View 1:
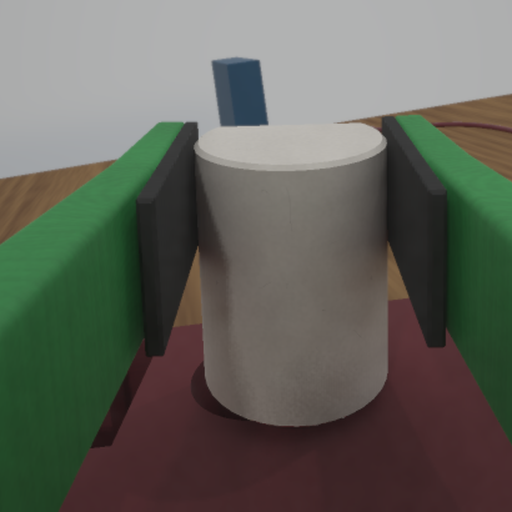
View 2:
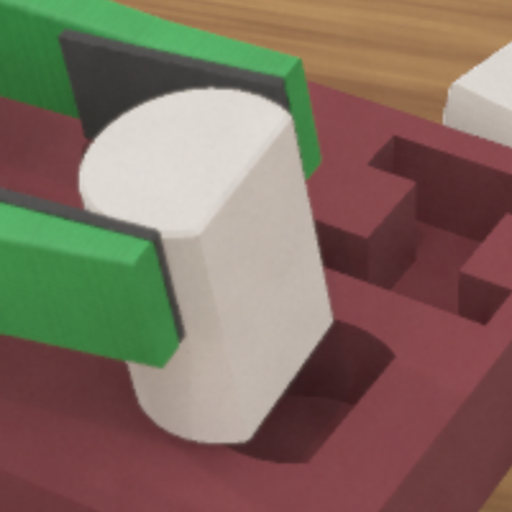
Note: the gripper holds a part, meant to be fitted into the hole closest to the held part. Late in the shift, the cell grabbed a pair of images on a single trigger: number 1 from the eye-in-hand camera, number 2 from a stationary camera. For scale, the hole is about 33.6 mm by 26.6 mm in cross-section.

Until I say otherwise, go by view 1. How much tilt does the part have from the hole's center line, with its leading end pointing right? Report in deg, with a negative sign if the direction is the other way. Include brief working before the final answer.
Leading end at (296, 366)
30 mm back along its center line: (292, 207)
If it were straight, that would be at (274, 203)
The difference has a component of 17.0 px right
At about 5.72 px/mm, that's 17.0 / 5.72 = 3.0 mm
Its rear end leans asin(3.0 / 30) = 6° that way, so its leading end points left
So: -6
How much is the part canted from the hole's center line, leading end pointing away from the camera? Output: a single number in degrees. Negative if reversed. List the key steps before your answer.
Leading end at (296, 366)
30 mm back along its center line: (292, 207)
If it were straight, that would be at (274, 203)
The difference has a component of 4.7 px towards the camera
At about 1.51 px/mm, that's 4.7 / 1.51 = 3.1 mm
Its rear end leans asin(3.1 / 30) = 6° that way, so its leading end points away from the camera
So: 6
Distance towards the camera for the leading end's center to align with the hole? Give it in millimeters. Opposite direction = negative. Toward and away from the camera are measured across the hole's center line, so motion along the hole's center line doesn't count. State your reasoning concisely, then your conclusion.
View 1: leading end at (296, 366), hole at (278, 367)
View 2: leading end at (240, 367), hole at (298, 386)
Let g be the gap along the axis, d the offset away from view 1's camera, and s the offset to the right in view 1
s ≈ 3.4 mm
In view 1 it looks -0.4 mm out along the axis: 0.89 g + 0.46 d - 0.01 s = -0.4
In view 2 it looks -8.8 mm across the axis (right is positive): 0.9 d - 0.44 s = -8.8
Solving: g = 3.8 mm, d = -8.1 mm
So: -8.1
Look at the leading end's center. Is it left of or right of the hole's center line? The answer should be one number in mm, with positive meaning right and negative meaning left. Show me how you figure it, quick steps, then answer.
Leading end at (296, 366), hole at (278, 367)
Gap along the axis ≈ 3.8 mm
Pushed straight in, it lands at (299, 387)
Its miss has a component of 18.2 px right
Scale that way ≈ 5.4 px/mm
Offset = 18.2 / 5.4 = 3.4 mm
So: 3.4
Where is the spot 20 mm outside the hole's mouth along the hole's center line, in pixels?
(264, 266)
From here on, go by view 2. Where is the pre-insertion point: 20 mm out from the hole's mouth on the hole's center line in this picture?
(295, 287)
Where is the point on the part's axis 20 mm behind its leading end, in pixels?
(217, 272)
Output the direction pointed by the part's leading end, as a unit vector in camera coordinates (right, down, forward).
[0.14, 0.78, 0.61]
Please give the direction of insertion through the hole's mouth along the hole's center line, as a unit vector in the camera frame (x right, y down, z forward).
[0.00, 0.82, 0.58]
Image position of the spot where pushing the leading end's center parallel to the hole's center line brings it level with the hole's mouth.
(240, 386)
